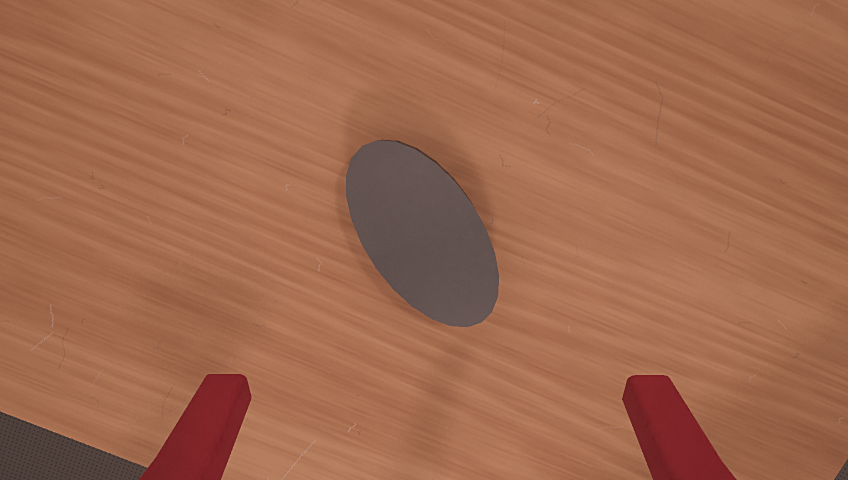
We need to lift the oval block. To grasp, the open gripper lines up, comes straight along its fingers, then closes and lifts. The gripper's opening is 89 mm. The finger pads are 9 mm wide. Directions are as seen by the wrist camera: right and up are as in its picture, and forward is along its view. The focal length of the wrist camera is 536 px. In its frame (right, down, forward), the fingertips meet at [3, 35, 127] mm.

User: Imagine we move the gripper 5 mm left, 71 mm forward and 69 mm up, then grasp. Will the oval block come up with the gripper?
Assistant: No
